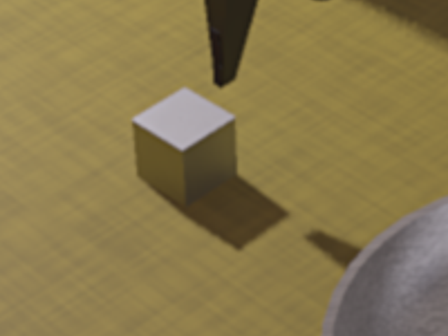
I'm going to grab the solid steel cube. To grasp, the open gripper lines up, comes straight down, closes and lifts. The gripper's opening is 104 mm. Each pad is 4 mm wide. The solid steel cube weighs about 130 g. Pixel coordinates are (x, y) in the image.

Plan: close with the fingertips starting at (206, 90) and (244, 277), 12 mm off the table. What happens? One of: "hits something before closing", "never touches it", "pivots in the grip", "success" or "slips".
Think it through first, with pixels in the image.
Way in: clear.
The fingers overlap it by 14 mm from their tips.
They meet a corner or a slope.
That's too steep for friction to hold.
Answer: slips
